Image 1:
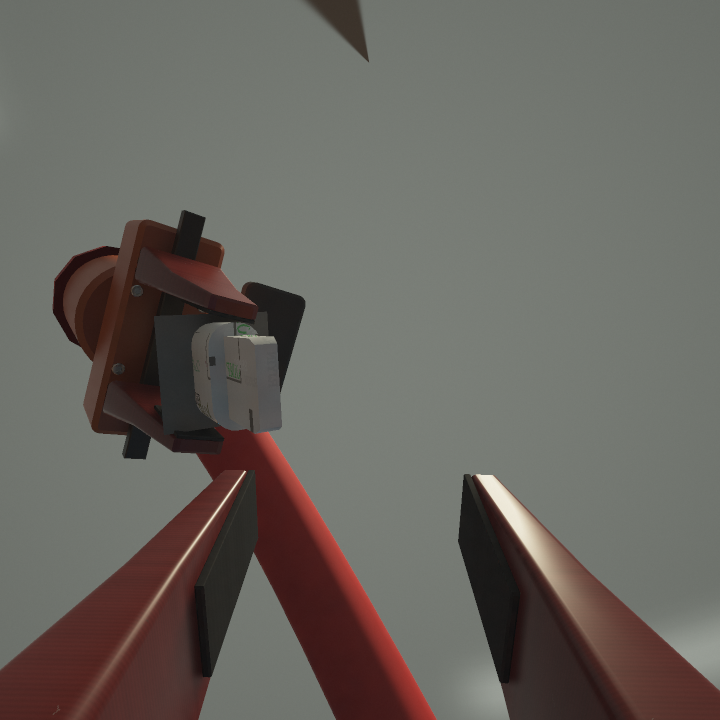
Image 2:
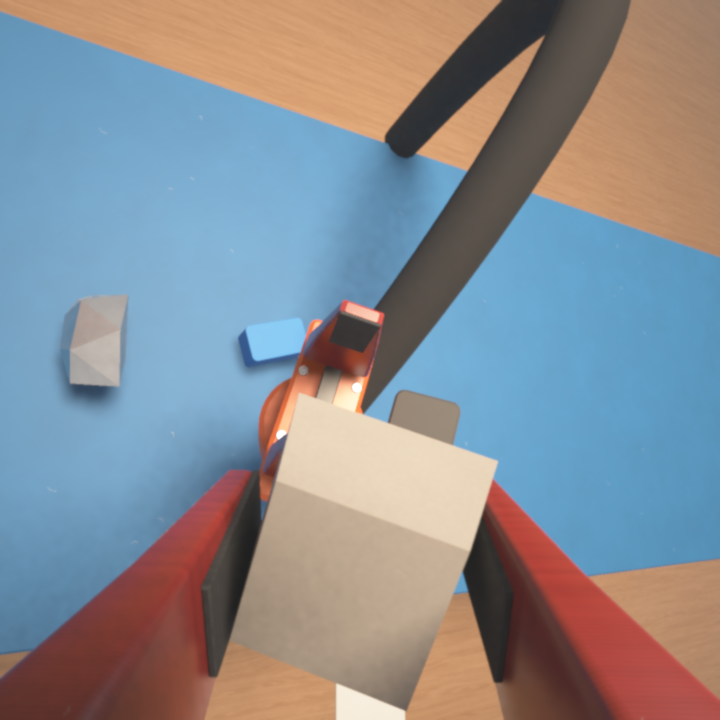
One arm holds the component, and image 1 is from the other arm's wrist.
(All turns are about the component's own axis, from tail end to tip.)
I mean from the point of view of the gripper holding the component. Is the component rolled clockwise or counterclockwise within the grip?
clockwise
